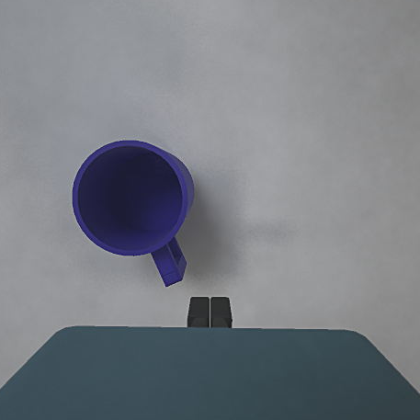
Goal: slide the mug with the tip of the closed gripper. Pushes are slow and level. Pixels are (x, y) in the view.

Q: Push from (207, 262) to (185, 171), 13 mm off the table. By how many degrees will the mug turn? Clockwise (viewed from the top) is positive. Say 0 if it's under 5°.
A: -38
